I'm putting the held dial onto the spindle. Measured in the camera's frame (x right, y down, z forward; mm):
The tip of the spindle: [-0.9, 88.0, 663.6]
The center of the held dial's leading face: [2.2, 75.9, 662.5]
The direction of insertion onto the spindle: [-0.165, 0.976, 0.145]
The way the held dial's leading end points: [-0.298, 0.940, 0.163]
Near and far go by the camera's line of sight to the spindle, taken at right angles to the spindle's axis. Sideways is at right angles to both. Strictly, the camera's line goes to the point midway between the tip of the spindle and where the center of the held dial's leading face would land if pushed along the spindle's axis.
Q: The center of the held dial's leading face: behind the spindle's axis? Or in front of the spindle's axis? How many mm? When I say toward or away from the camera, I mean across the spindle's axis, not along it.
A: 0.8 mm behind
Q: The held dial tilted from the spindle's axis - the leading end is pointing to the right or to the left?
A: Left
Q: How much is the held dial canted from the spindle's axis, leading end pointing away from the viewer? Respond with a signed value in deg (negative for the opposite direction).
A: 1
